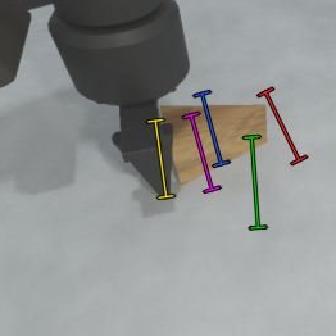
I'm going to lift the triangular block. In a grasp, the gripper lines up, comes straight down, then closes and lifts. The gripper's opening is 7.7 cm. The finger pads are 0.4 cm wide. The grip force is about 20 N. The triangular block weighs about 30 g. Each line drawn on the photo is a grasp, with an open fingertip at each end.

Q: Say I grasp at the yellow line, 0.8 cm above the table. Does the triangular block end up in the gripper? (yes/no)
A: no
